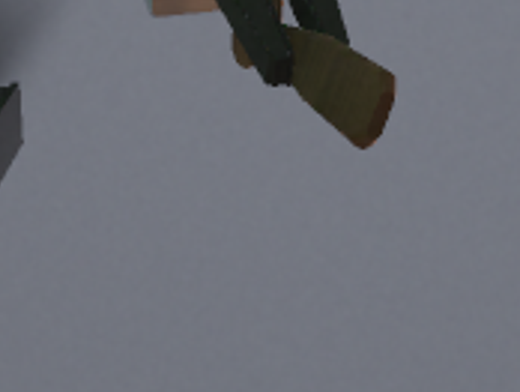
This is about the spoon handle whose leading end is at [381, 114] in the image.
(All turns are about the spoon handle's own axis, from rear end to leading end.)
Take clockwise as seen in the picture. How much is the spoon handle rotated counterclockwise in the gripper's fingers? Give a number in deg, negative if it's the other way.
-26.4
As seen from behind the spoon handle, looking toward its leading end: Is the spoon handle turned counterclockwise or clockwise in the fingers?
Counterclockwise
